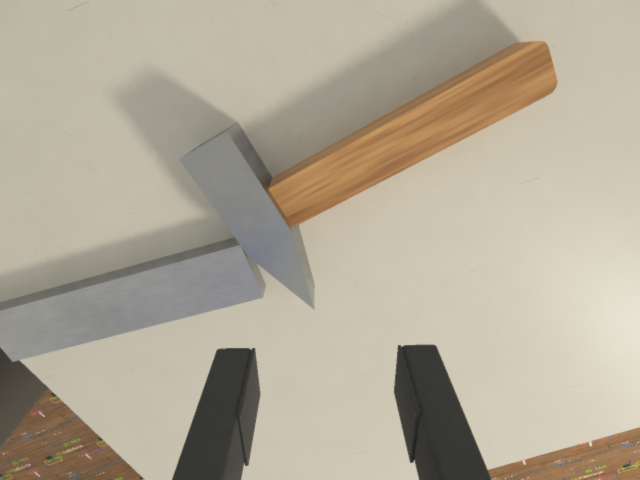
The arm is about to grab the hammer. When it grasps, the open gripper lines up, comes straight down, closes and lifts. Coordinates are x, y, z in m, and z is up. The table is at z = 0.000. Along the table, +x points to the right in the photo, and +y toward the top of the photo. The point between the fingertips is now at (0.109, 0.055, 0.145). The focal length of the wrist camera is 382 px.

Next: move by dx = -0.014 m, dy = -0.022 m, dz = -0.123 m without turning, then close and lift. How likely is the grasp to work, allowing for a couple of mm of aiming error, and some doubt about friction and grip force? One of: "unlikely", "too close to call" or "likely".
unlikely

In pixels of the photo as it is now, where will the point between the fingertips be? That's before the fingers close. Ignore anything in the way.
(298, 251)

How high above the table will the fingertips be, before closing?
0.023 m

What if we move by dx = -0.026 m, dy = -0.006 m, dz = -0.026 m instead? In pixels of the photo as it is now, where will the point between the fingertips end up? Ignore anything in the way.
(255, 332)

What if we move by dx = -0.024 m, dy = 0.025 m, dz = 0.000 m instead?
(239, 300)

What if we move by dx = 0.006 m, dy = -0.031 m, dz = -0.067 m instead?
(335, 318)

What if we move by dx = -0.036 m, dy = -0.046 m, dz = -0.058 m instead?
(251, 355)
